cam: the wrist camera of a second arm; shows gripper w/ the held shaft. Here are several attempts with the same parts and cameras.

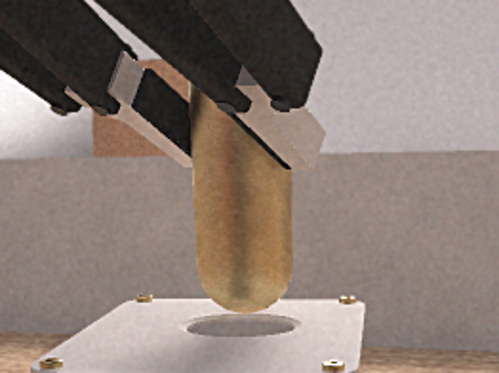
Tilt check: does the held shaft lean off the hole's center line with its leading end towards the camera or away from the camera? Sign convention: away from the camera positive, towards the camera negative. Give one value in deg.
1
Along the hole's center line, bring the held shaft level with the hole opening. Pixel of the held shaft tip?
(246, 325)
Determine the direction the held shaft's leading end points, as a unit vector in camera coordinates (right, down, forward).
[0.01, 0.96, 0.28]
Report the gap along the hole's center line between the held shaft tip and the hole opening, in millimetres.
4

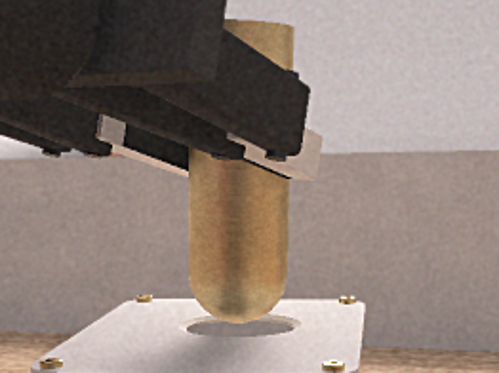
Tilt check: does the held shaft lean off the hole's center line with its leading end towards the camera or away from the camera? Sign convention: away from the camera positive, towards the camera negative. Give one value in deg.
0
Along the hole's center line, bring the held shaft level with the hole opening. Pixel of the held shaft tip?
(237, 329)
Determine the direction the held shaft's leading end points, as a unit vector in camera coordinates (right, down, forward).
[-0.04, 0.96, 0.27]
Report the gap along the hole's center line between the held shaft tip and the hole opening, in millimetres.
2

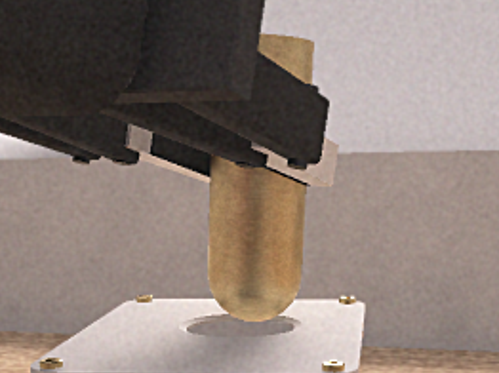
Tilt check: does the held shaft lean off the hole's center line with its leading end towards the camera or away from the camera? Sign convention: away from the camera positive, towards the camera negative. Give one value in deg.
-1
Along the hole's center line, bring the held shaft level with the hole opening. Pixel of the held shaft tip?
(252, 321)
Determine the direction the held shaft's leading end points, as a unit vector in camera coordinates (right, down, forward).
[-0.06, 0.97, 0.24]
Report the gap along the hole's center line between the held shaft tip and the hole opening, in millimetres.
0

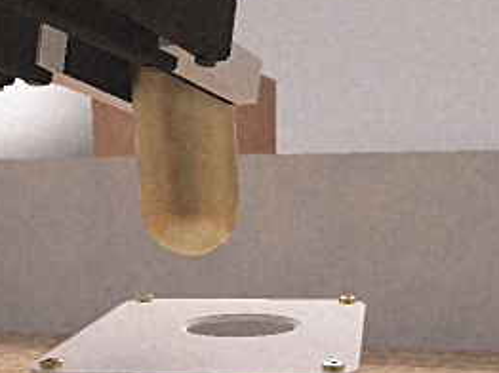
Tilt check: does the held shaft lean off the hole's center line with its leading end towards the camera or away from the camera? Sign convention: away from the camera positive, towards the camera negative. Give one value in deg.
-2
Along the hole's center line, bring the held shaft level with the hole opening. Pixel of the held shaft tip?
(196, 326)
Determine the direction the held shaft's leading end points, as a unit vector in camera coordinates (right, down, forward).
[0.03, 0.97, 0.23]
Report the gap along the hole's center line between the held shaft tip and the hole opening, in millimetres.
20

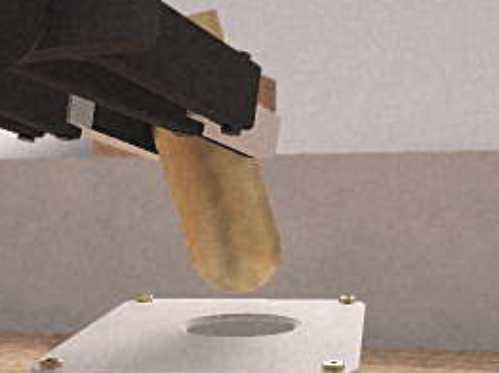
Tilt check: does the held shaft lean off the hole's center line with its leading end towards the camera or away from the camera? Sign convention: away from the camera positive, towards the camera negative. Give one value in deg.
4
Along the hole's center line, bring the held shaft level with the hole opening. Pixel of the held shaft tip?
(249, 314)
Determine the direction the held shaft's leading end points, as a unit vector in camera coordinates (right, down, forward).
[0.25, 0.90, 0.35]
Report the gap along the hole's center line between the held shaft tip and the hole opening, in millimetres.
7
